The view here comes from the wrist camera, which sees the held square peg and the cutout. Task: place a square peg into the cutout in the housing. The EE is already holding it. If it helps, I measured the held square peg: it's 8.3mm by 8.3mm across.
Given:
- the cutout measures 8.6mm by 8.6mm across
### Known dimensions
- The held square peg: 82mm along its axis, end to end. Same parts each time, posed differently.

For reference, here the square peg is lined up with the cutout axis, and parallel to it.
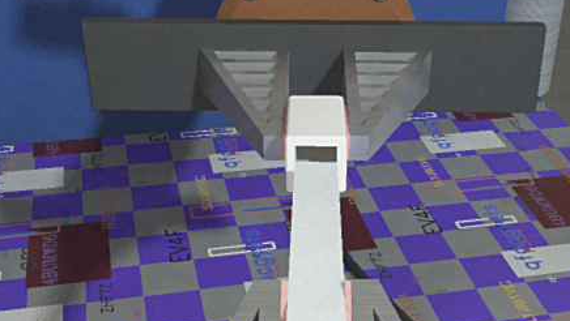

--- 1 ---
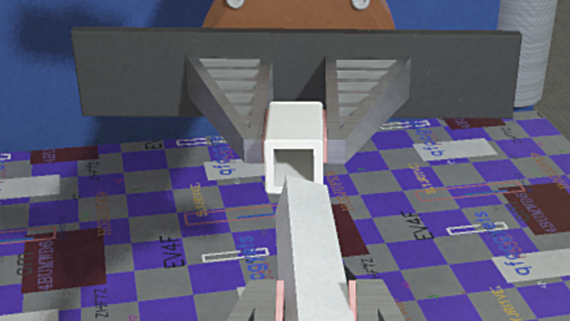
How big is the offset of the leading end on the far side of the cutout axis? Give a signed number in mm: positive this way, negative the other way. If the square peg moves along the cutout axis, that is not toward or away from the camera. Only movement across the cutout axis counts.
0
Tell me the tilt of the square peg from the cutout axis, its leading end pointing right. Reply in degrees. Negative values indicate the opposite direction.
-3
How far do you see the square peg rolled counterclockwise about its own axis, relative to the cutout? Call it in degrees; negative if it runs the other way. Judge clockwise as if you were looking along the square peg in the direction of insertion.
-16
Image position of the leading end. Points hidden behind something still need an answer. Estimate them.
(300, 199)
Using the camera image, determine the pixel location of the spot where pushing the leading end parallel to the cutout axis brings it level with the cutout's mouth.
(301, 169)

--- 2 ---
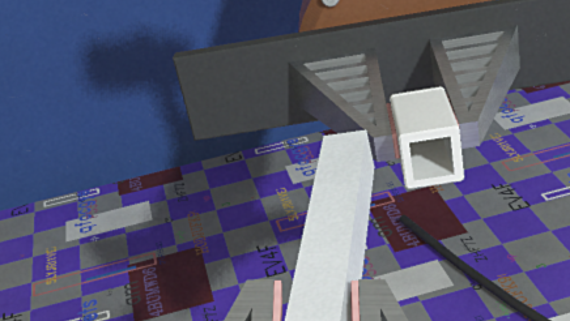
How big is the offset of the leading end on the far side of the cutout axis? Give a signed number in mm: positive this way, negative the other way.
-9
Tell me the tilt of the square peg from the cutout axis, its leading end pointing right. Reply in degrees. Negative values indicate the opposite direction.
8
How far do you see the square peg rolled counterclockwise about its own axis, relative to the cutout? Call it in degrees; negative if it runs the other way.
3
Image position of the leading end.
(349, 151)
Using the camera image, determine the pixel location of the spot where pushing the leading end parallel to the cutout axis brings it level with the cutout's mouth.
(347, 133)

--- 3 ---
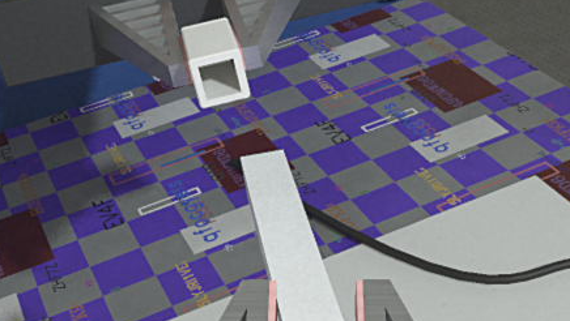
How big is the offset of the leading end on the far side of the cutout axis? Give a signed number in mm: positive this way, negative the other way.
2
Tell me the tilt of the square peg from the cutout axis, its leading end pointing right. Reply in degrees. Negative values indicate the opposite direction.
1
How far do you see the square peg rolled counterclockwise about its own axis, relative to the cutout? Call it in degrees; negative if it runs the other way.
-4
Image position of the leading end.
(264, 172)
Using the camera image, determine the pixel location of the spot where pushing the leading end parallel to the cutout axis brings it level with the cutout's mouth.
(235, 84)

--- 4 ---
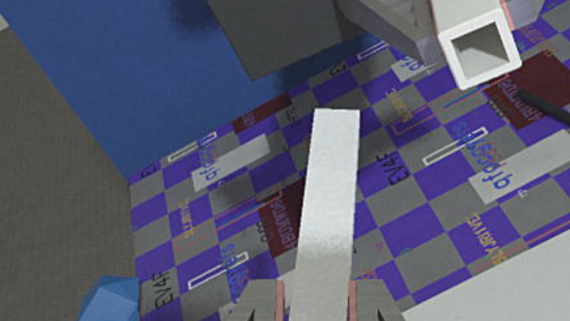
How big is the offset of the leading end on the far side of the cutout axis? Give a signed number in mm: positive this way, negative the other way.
10
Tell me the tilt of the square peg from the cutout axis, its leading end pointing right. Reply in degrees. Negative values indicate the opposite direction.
3
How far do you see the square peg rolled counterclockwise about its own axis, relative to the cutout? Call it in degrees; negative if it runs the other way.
-26
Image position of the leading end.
(337, 127)
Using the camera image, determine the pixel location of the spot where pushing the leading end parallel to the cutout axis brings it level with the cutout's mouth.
(337, 118)

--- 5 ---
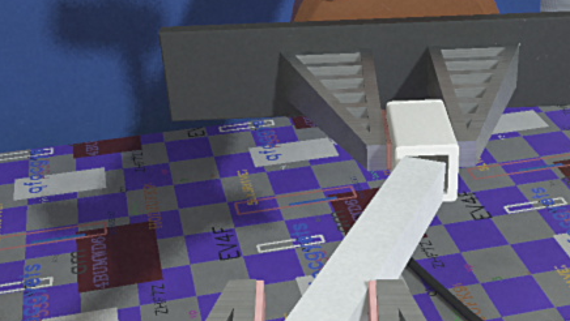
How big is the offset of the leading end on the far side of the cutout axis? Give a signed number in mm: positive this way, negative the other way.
-1
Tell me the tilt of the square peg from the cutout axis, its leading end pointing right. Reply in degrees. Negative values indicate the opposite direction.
21
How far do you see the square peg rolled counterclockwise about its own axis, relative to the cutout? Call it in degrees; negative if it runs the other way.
-3
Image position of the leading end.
(423, 179)
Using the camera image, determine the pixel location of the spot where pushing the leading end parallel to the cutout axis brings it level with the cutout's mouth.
(421, 172)

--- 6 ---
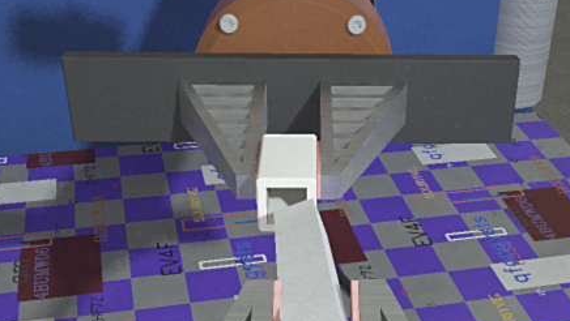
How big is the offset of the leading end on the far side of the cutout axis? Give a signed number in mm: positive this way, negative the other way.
0
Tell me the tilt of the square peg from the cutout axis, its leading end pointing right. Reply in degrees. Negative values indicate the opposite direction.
-3
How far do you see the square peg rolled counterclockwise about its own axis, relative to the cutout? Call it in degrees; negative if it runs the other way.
19
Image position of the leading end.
(300, 223)
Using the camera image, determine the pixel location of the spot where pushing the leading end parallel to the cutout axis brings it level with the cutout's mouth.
(301, 204)

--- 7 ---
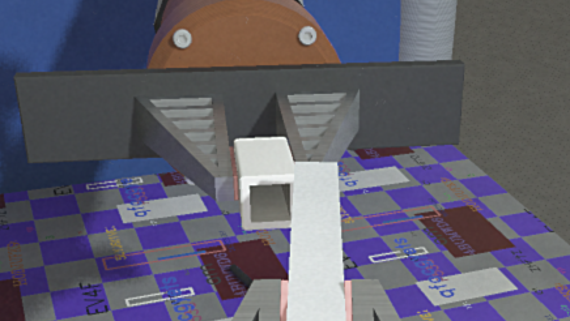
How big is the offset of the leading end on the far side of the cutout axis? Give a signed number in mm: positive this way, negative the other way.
-7
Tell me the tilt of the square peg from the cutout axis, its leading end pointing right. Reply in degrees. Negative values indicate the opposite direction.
8
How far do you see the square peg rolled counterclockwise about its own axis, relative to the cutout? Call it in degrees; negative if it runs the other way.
0
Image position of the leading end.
(316, 181)
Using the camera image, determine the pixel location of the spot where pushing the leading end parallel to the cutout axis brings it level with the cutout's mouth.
(308, 159)
